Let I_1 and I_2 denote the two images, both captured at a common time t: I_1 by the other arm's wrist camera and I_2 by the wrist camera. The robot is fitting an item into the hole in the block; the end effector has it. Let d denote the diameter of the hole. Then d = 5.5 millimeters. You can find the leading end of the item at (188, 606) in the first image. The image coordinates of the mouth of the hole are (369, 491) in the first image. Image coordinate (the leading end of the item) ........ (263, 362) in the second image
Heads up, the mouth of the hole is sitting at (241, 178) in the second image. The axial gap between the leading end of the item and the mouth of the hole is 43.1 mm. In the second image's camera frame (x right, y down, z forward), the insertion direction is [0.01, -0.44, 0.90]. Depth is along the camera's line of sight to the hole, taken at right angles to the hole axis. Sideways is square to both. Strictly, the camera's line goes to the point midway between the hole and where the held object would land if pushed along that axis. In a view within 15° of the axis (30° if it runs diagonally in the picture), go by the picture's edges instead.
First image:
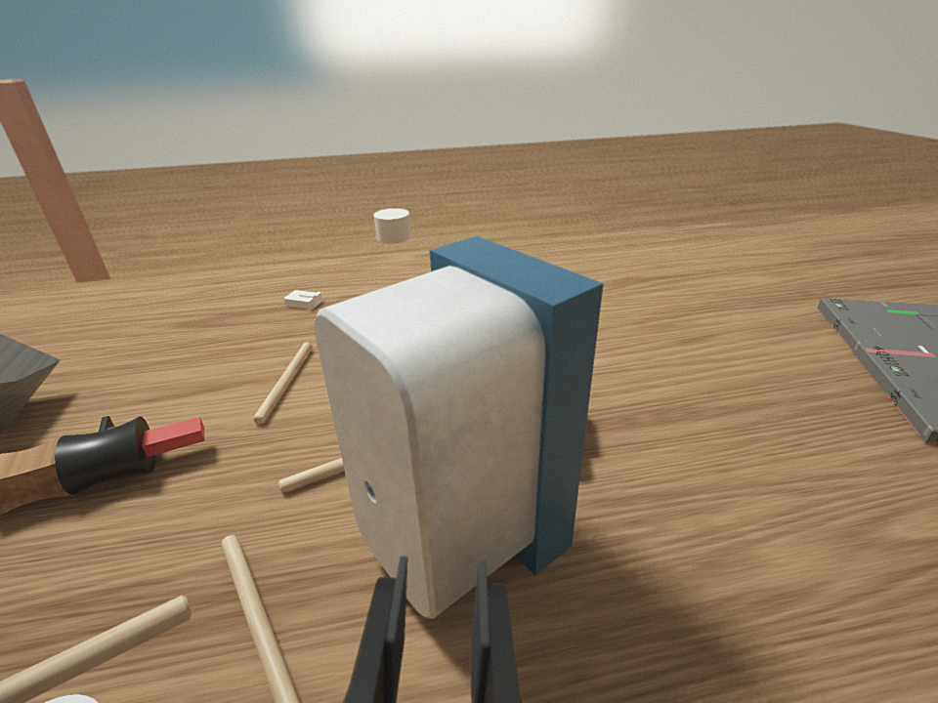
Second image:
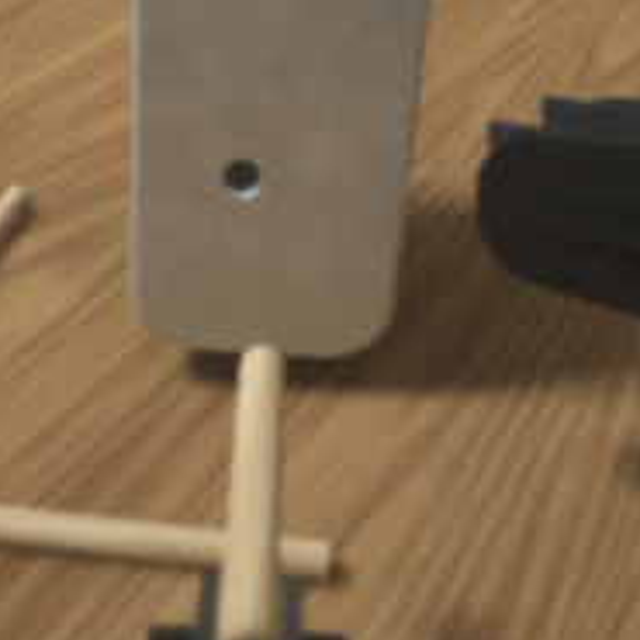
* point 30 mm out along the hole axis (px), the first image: (249, 559)
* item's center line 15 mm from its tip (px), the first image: (96, 650)
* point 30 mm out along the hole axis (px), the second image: (227, 306)
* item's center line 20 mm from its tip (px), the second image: (257, 476)
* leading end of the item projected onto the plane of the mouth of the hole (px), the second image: (276, 165)
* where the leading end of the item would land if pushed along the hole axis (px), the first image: (378, 495)
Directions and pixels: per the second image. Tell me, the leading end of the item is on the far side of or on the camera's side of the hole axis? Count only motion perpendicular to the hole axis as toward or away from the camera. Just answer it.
camera's side
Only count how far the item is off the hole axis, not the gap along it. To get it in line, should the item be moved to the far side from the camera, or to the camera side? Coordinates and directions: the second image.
To the far side from the camera, 3 mm.
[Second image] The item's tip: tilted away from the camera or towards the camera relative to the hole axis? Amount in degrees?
7.7 deg away
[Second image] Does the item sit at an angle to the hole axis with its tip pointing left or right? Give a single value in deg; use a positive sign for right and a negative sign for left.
-0.1
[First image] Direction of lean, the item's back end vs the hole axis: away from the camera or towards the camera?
towards
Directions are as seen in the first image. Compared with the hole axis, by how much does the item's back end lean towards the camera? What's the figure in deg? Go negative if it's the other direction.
6.0
